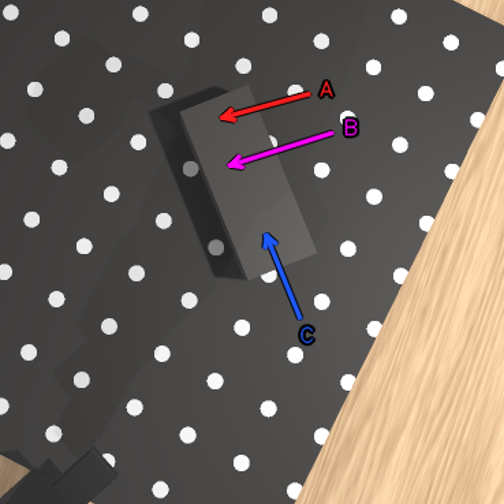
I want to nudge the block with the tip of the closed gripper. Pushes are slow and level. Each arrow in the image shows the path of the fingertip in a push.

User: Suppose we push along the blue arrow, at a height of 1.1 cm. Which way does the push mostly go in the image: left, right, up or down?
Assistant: up

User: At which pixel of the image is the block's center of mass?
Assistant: (246, 184)

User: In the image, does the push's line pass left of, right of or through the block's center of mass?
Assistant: Through it

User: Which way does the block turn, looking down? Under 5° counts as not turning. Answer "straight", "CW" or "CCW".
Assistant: straight
